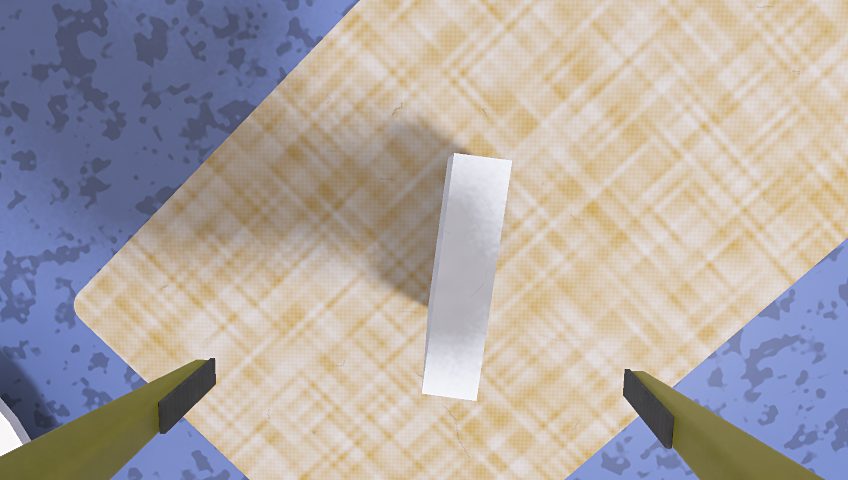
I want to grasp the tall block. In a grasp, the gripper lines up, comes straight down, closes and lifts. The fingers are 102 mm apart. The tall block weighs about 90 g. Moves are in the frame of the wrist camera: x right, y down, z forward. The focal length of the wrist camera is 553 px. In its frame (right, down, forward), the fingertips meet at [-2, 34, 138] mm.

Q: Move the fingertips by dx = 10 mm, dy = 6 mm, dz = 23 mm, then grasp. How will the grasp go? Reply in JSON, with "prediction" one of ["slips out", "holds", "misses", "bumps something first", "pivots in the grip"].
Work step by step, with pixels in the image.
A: Open fingertips: [278, 373] and [628, 382]
Their height above the table: 89 mm
Way in: clear.
The fingers overlap it by 5 mm from their tips.
Width at the pads: 15 mm
Once gripped, the pads press on it head-on.
Weight: about 90 g
Center of mass: [459, 253], 31 mm horizontally from the middle of where it's gripped
The pads can hold that.
Answer: {"prediction": "holds"}

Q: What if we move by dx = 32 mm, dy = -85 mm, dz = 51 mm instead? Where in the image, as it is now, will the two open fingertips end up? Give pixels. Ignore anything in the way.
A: [364, 88] and [663, 92]
